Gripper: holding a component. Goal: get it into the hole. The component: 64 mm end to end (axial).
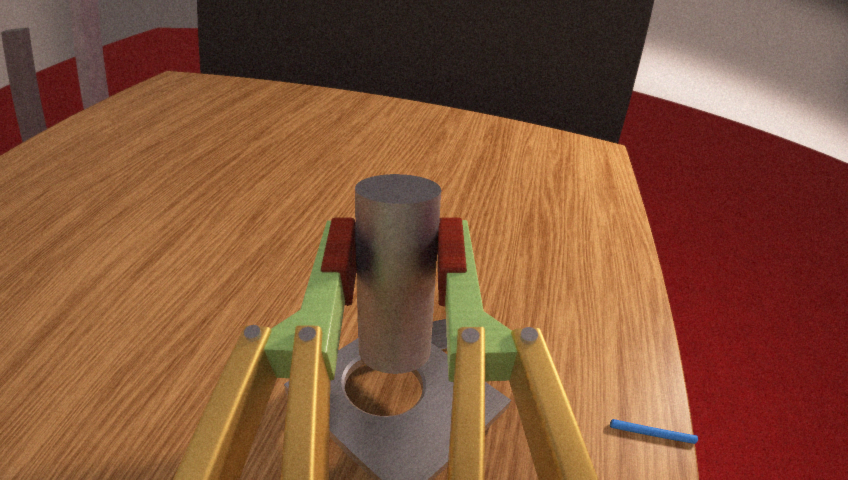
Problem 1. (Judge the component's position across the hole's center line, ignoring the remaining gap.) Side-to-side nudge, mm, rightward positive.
-3 mm
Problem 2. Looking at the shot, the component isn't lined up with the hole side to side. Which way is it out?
Right
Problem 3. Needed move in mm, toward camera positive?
-2 mm
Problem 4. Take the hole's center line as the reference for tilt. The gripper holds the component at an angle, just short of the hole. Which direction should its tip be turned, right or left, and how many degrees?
Left, 3 degrees
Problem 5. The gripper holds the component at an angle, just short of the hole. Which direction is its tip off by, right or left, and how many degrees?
Right, 3 degrees
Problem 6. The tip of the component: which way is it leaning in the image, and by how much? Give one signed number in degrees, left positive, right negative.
-3°
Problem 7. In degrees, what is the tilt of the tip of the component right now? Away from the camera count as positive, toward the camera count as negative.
-9°
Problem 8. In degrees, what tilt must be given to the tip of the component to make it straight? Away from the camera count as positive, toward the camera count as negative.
+9°
